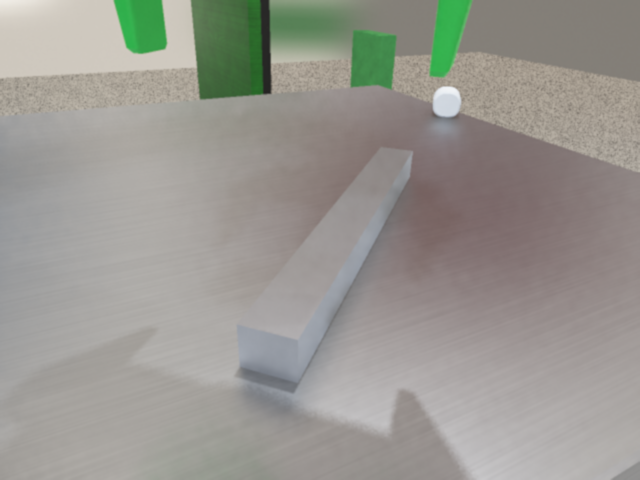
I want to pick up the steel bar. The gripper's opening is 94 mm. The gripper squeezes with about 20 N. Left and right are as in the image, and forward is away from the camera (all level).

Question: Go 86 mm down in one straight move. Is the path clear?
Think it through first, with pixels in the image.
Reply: Path of the gripper's tip: (282, 61) to (285, 287)
Height above the table: 106 mm to 20 mm
Nothing is in the way.
Answer: Yes.
